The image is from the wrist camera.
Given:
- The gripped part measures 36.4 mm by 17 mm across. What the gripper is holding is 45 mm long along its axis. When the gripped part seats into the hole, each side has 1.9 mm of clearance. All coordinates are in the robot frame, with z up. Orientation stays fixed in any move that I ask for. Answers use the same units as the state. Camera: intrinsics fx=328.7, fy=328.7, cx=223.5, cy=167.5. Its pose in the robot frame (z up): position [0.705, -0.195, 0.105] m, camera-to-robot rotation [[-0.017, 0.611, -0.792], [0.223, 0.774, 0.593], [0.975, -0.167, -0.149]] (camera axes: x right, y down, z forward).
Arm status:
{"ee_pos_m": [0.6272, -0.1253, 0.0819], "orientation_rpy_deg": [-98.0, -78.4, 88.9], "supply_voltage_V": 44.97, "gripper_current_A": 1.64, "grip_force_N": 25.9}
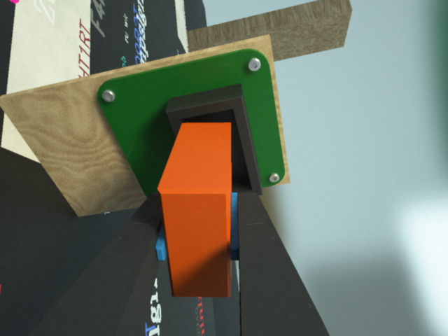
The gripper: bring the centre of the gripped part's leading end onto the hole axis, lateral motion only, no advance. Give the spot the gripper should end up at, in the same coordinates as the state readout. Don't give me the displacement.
[0.6272, -0.1227, 0.0848]
